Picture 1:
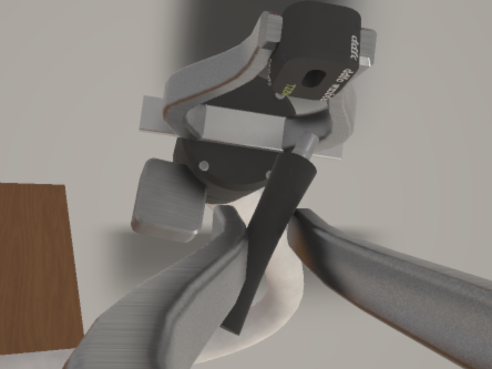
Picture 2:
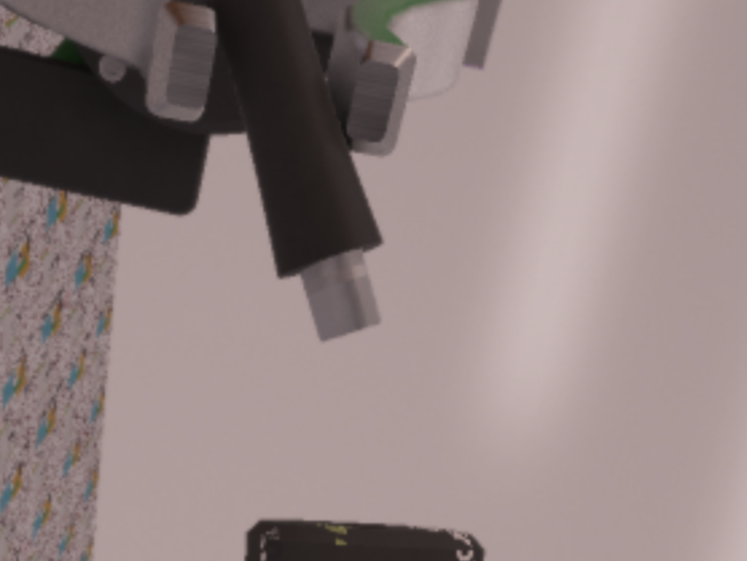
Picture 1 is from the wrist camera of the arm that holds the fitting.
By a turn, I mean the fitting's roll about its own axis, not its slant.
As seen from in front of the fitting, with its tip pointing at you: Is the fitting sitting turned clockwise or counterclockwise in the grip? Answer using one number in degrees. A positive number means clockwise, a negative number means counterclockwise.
+8
